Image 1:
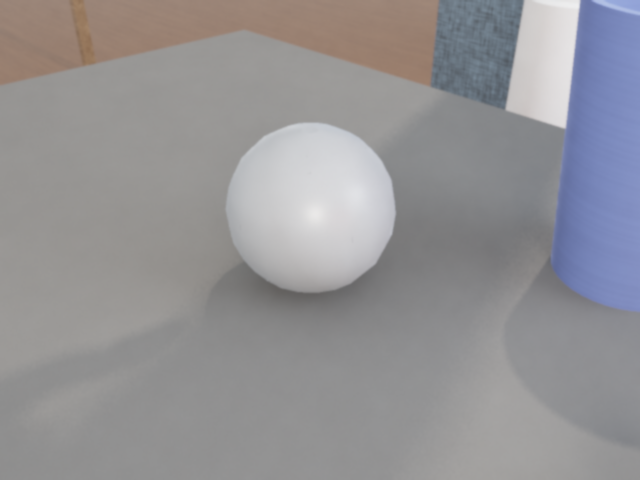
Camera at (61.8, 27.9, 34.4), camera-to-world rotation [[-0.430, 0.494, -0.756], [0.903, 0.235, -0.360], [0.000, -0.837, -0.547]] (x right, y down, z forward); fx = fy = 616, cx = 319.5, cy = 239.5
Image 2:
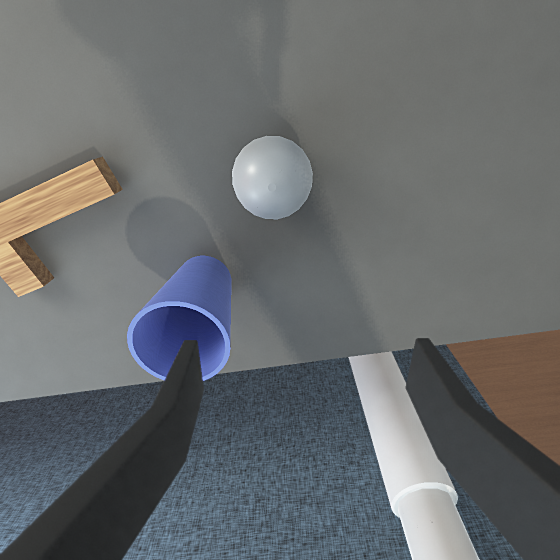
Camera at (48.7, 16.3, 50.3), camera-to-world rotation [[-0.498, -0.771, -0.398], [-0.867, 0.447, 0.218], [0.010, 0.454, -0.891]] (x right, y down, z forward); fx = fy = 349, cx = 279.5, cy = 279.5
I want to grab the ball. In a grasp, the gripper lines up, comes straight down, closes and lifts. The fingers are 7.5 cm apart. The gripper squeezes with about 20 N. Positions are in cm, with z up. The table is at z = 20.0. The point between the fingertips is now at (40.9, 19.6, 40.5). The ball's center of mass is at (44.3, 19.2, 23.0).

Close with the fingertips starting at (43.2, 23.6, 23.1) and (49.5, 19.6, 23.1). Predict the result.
A finger catches its edge, and pushes it aside.
